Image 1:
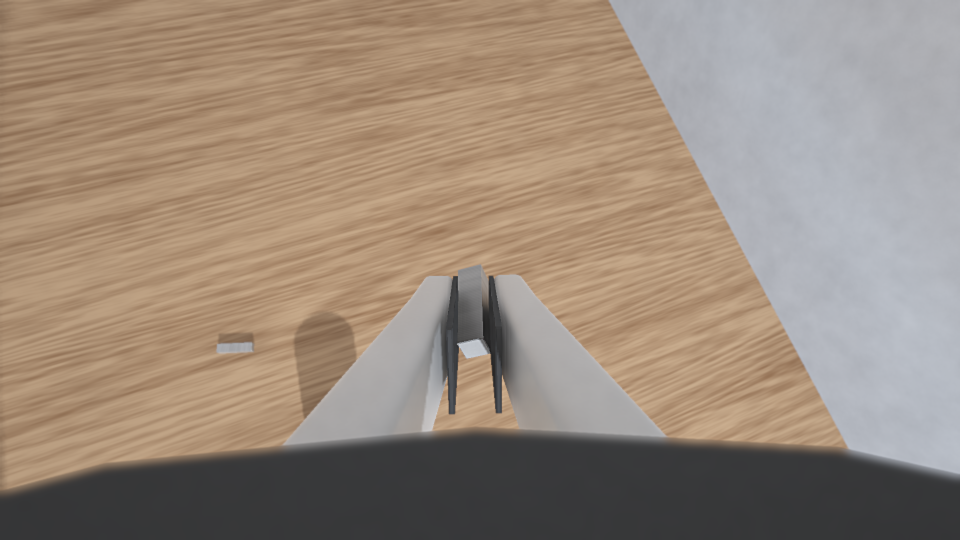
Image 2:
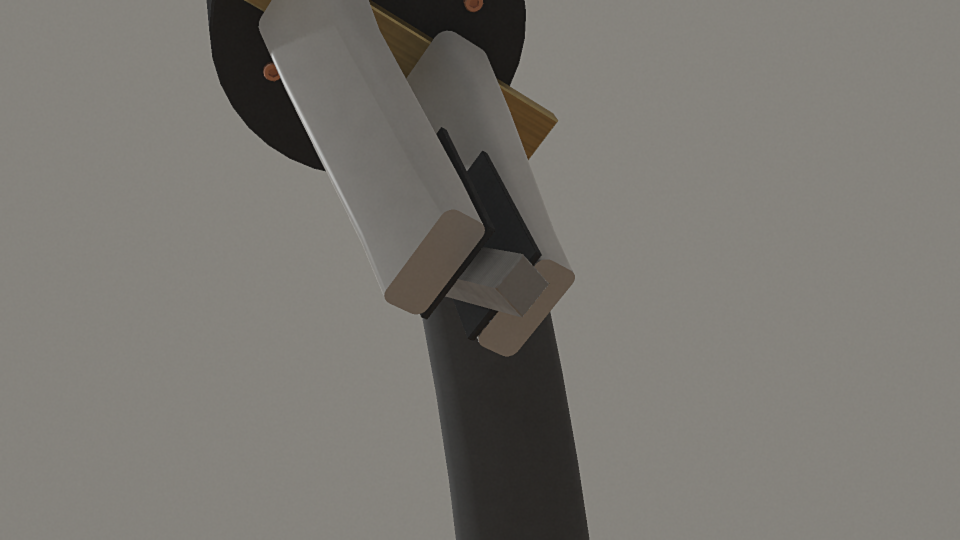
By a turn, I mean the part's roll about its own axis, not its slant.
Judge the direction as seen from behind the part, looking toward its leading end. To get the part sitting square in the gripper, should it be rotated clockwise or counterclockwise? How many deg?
18.5° clockwise

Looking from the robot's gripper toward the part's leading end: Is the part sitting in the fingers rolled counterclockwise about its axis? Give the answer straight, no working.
yes

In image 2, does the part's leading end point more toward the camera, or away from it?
toward
